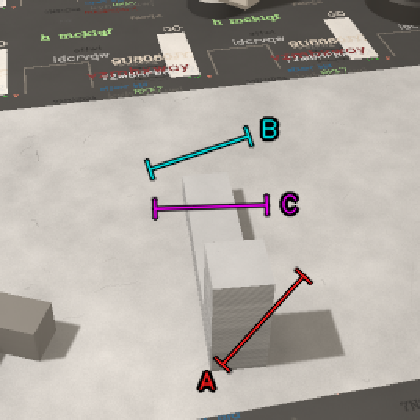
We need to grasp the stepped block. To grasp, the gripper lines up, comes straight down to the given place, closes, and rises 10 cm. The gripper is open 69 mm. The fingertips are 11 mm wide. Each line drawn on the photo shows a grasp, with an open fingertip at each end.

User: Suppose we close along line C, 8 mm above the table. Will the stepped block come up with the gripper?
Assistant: Yes
